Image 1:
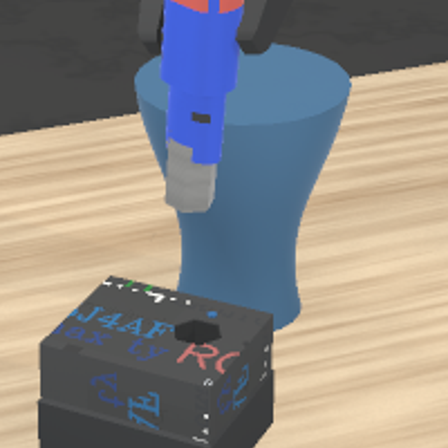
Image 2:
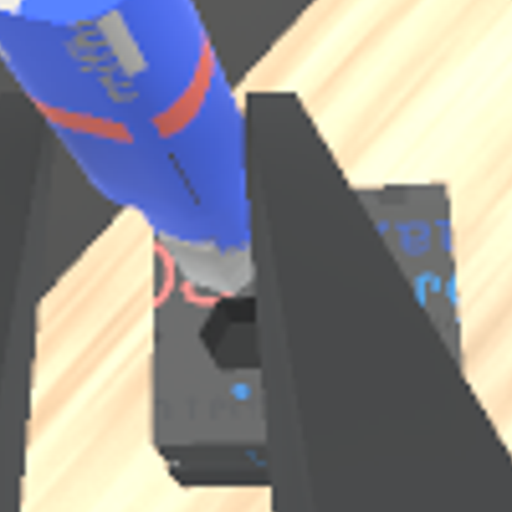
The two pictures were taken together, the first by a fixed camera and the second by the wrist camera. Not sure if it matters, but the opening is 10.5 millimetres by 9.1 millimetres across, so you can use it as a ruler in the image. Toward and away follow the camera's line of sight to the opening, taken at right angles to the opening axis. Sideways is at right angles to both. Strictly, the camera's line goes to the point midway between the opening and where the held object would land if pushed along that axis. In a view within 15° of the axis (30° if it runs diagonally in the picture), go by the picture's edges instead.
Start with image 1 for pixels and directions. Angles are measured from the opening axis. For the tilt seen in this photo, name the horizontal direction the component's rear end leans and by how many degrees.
Right, 3.2°

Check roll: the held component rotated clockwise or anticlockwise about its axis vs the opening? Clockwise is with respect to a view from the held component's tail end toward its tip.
clockwise

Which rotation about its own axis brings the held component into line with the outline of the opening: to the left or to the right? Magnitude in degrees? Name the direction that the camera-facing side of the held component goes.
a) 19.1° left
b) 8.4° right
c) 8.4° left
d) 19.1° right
d

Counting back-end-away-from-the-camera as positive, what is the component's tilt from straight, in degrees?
-2.6 degrees

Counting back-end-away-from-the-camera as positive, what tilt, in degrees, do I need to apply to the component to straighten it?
2.6 degrees
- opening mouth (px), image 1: (197, 331)
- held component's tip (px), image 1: (189, 201)
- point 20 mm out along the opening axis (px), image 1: (198, 246)
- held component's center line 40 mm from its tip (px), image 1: (202, 17)
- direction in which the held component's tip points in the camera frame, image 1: [-0.02, 0.88, 0.48]
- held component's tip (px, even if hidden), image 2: (225, 252)
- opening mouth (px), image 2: (240, 332)
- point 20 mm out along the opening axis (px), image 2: (220, 285)
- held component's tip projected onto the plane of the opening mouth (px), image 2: (255, 327)
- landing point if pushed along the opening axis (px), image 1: (188, 331)
